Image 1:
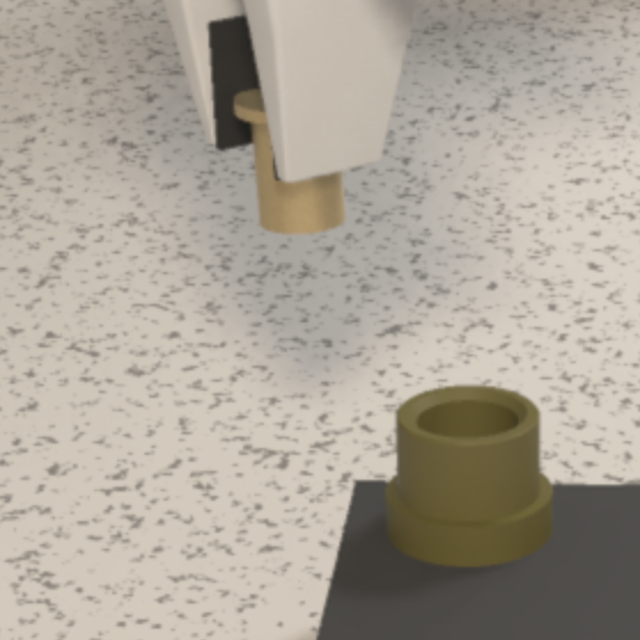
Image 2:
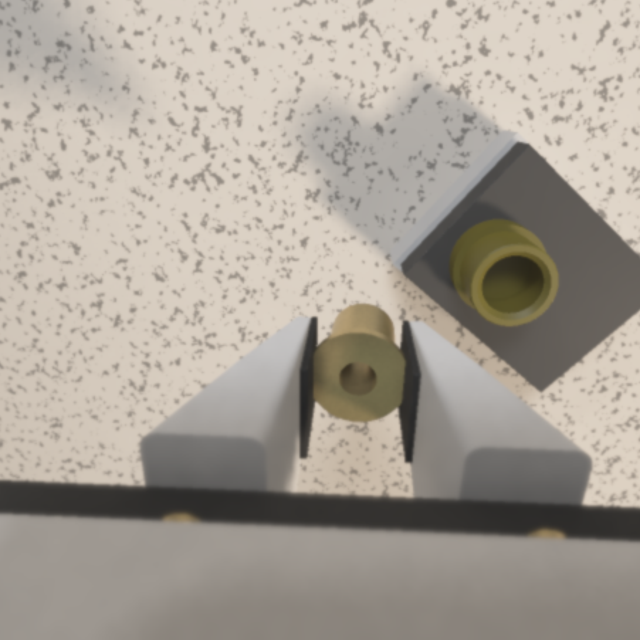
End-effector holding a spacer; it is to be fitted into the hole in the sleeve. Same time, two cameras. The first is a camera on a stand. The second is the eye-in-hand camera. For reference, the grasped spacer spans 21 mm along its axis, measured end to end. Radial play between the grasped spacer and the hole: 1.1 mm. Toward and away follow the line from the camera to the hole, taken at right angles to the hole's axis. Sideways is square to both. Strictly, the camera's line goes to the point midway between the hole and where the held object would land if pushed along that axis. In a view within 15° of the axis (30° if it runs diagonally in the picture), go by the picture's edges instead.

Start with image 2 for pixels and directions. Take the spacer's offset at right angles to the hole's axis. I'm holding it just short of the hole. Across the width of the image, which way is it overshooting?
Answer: To the left.

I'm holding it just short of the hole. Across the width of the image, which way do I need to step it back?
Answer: To the right.

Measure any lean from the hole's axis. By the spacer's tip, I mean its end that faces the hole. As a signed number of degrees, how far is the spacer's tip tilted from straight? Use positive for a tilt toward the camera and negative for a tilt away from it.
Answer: -2°

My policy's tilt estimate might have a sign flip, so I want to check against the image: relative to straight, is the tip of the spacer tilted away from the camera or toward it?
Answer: The tip is tilted away from the camera.

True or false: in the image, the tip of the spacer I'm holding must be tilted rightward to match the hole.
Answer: False
